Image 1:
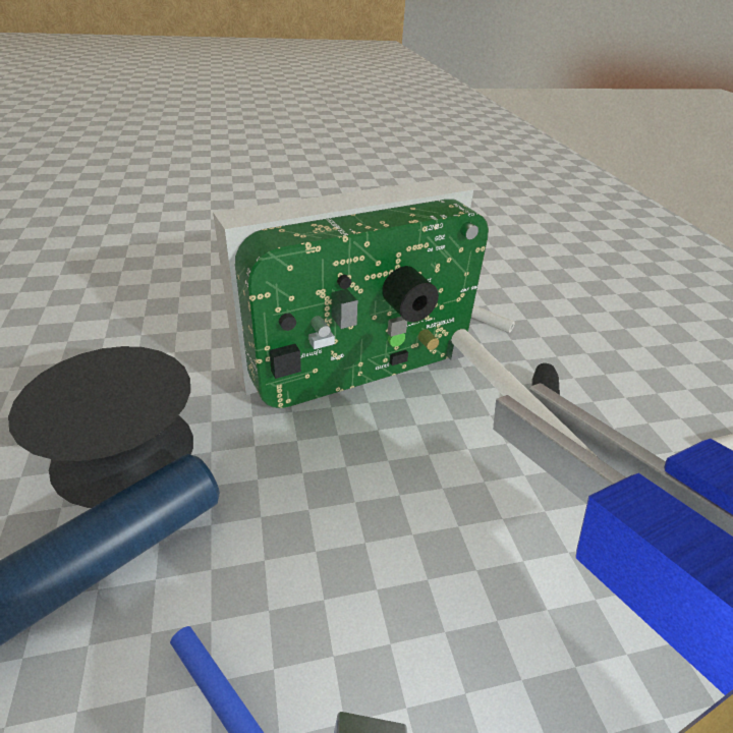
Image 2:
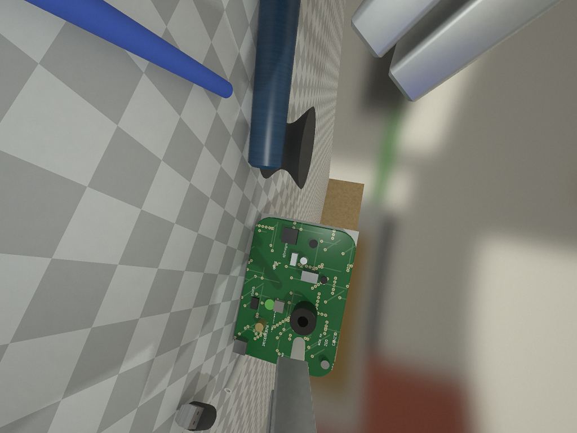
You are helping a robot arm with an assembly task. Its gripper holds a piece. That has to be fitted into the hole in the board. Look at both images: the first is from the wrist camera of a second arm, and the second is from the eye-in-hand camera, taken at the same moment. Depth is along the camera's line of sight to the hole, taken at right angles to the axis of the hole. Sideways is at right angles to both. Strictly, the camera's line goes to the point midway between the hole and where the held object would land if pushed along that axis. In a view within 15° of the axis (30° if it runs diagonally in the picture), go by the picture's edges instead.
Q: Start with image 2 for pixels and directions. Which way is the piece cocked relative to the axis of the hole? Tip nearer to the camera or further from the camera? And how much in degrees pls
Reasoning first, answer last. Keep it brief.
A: If it were straight, the piece would be seen about 28° from end-on
It's seen about 23° from end-on
Its back end leans 28 - 23 = 5° nearer to the camera, so its tip points further from the camera
Answer: further, 5°

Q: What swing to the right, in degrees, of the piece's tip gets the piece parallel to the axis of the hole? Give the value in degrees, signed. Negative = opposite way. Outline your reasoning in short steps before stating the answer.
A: Tip at (299, 343)
10 mm back along its center line: (298, 352)
If it were straight, that would be at (296, 354)
The difference has a component of 1.4 px to the right
At about 2.2 px/mm, that's 1.4 / 2.2 = 0.6 mm
Its back end leans asin(0.6 / 10) = 3° that way, so its tip points to the left
Answer: 3
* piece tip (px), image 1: (459, 337)
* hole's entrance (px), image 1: (420, 303)
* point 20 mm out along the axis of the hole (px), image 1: (450, 332)
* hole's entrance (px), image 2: (302, 322)
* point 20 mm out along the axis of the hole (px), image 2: (298, 337)
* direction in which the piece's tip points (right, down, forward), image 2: [0.10, 0.12, 0.99]
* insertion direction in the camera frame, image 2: [0.18, 0.04, 0.98]
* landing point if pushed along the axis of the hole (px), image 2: (304, 322)
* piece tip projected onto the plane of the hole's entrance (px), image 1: (420, 300)
